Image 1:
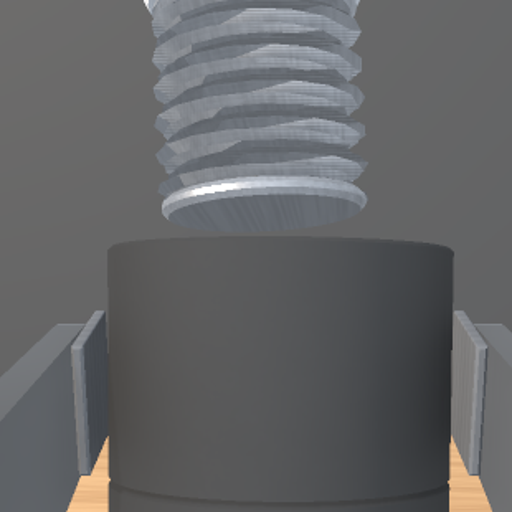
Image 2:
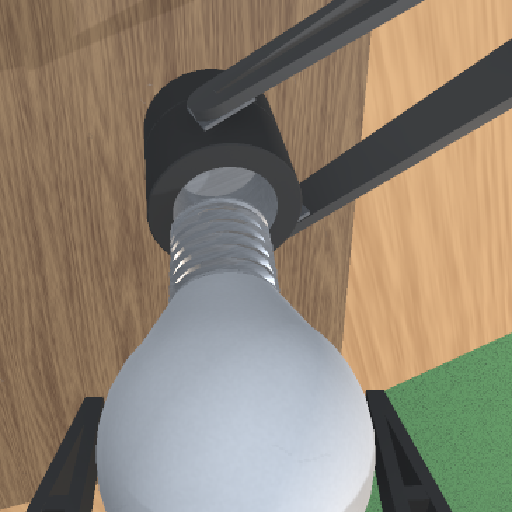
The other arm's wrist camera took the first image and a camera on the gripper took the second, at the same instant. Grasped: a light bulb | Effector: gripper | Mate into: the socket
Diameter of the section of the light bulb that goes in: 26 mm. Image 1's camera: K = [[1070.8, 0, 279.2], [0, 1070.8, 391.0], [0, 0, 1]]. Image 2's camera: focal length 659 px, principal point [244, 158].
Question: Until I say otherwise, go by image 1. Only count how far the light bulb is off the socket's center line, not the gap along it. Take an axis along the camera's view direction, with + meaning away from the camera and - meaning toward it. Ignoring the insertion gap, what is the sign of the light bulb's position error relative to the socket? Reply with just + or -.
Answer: +

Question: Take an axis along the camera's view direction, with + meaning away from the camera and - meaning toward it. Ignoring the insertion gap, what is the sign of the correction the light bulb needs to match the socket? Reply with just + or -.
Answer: -

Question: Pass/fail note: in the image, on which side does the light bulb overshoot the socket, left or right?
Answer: Left

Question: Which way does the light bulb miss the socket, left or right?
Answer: left

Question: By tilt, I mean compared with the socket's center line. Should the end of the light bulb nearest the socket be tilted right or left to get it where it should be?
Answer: left

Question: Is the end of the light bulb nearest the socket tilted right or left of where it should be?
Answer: right

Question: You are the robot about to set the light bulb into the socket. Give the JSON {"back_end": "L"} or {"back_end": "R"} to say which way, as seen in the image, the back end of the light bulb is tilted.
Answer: {"back_end": "L"}

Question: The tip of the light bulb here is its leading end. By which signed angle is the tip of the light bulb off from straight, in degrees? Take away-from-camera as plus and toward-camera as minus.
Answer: -5°
